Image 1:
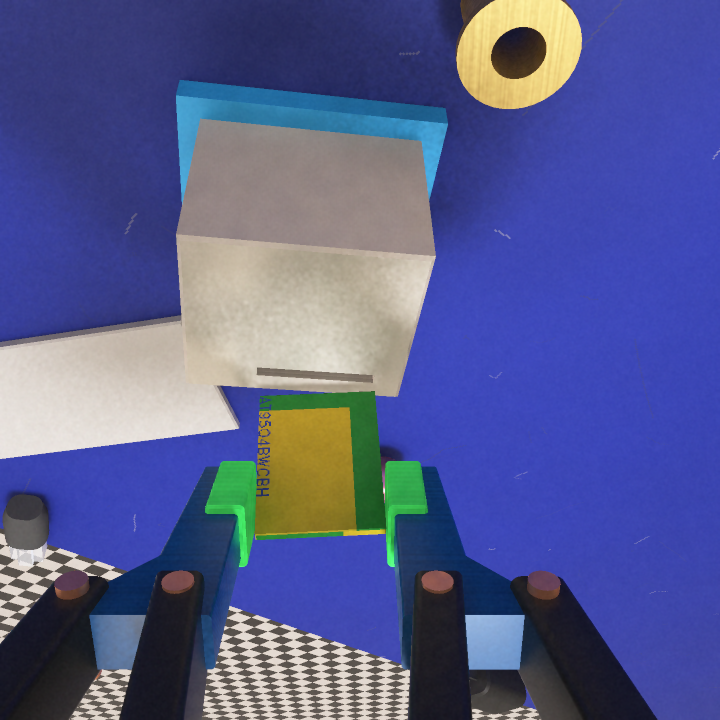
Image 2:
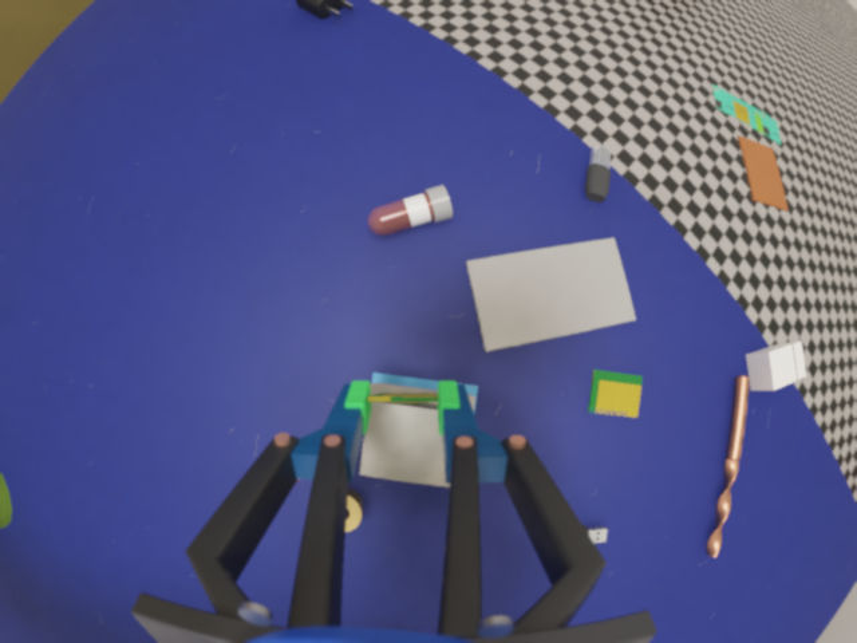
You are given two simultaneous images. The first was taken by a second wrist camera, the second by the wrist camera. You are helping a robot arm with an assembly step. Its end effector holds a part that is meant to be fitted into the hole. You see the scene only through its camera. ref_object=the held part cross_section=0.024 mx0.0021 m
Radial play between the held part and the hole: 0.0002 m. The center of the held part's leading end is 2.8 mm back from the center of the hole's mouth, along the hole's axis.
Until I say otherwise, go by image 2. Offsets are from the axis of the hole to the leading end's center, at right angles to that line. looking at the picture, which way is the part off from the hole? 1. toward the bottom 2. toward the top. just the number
2
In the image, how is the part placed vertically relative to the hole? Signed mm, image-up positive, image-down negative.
+3.5 mm
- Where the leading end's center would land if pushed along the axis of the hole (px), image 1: (317, 385)
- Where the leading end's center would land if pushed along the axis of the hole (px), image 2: (410, 395)
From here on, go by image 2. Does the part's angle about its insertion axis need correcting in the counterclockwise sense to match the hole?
No.
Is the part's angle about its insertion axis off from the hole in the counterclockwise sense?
Yes.
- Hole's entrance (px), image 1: (315, 375)
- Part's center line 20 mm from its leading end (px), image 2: (405, 397)
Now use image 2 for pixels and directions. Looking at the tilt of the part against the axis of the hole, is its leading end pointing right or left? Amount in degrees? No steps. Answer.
2° right
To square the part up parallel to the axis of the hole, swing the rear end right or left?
Right
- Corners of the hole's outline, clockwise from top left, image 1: (257, 367), (374, 375), (372, 382), (256, 375)
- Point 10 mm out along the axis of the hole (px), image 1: (314, 413)
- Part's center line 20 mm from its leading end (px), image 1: (319, 478)
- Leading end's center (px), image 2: (410, 395)
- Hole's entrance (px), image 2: (411, 403)
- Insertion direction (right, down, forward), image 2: [0.02, 0.13, 0.99]
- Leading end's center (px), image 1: (317, 395)
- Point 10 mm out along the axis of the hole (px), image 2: (409, 405)
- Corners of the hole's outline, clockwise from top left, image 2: (383, 396), (439, 404), (439, 410), (382, 402)
